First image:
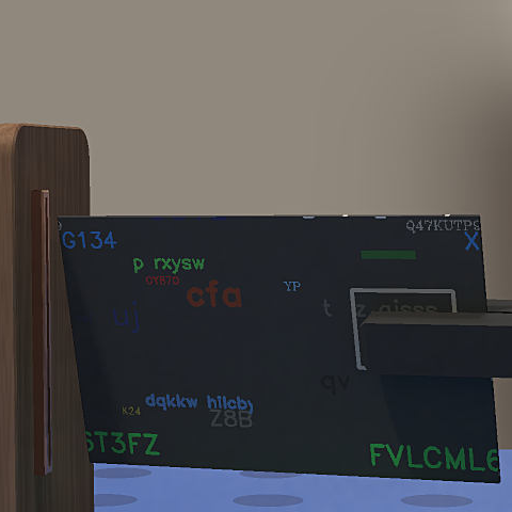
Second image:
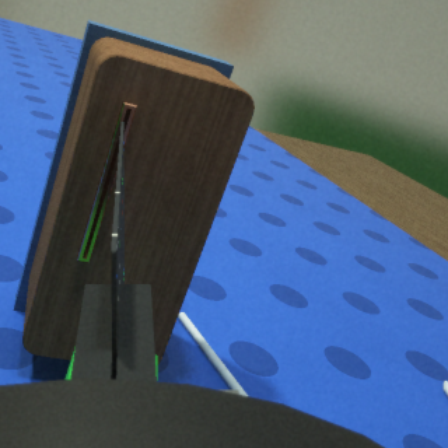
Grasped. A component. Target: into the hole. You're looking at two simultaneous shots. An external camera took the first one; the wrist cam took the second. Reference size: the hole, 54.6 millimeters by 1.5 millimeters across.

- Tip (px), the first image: (73, 341)
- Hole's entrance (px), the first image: (48, 331)
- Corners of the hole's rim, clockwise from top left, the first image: (45, 201), (47, 201), (50, 461), (48, 462)
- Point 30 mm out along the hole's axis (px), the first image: (191, 332)
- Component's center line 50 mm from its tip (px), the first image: (307, 346)
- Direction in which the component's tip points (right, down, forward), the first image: [-0.93, 0.03, 0.37]
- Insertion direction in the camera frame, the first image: [-0.97, 0.02, 0.25]
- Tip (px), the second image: (123, 202)
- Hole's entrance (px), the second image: (105, 187)
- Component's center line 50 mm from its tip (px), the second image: (119, 282)
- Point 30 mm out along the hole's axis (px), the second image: (113, 228)
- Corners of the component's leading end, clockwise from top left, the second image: (121, 126), (124, 126), (124, 271), (122, 271)
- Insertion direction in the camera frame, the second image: [-0.14, -0.35, 0.93]
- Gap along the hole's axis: 3.6 mm
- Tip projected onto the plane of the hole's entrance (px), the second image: (121, 197)
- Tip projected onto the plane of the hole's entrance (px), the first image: (57, 341)
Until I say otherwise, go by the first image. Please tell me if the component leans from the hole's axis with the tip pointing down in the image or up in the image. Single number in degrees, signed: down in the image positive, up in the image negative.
-1
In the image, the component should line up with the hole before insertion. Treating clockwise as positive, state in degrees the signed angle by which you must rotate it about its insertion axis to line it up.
+16°
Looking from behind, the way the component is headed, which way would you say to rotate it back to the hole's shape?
Clockwise.
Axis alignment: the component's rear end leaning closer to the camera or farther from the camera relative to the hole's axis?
Closer
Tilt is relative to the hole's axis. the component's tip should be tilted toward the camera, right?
yes
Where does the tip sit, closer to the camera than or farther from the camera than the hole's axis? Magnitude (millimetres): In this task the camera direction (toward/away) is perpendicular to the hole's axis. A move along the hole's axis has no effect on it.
Farther, 6.4 mm
